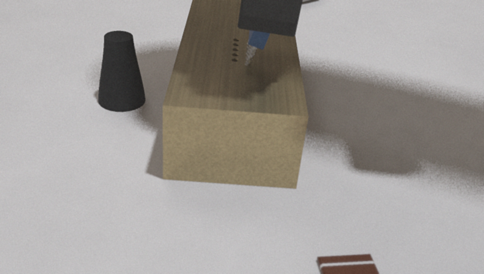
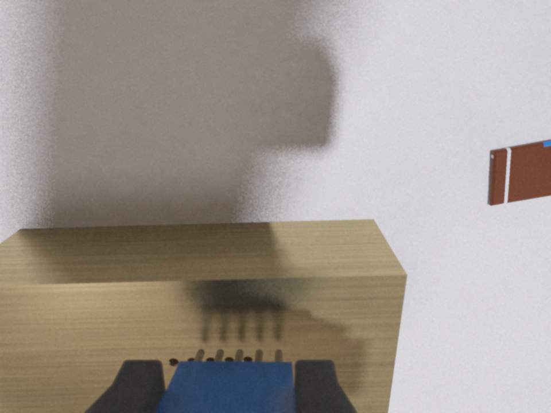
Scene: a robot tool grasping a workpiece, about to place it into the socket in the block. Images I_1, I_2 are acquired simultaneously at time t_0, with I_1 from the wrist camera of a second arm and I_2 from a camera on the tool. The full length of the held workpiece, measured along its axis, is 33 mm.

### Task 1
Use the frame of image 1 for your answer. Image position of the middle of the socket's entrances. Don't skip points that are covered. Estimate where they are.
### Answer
x=235, y=49
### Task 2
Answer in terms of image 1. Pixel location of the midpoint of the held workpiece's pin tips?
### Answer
x=248, y=54
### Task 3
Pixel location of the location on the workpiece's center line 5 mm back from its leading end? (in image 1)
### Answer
x=252, y=43
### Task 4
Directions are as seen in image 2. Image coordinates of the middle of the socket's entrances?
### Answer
x=210, y=361
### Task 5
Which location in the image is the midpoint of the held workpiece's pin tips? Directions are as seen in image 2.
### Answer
x=239, y=352
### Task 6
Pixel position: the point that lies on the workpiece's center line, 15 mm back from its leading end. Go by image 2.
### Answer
x=233, y=388
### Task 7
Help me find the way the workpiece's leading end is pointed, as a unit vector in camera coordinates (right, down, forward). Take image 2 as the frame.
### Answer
[0.01, -0.13, 0.99]
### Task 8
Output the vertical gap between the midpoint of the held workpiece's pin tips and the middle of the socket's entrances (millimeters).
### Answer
2.2
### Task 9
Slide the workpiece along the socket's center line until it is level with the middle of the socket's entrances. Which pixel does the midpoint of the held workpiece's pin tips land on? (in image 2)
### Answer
x=240, y=346
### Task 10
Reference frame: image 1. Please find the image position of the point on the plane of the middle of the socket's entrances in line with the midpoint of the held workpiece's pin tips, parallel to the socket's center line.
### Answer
x=247, y=59
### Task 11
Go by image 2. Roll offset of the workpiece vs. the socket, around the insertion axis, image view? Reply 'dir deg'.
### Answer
cw 2
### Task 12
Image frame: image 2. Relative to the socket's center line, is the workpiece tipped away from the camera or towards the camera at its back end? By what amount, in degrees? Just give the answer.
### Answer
16° towards
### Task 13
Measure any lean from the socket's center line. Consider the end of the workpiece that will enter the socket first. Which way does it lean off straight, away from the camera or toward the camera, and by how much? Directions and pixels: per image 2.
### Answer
Away from the camera, 16°
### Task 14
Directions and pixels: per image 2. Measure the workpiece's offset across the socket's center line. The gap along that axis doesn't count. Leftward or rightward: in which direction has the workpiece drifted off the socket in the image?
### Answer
Rightward
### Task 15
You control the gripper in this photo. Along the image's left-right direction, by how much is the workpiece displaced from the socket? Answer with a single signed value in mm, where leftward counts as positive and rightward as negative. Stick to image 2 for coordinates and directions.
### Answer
-7.4 mm
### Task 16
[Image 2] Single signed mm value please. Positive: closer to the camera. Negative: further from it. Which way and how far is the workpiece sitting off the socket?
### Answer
6.7
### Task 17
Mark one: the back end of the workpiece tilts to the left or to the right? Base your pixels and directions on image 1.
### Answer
right
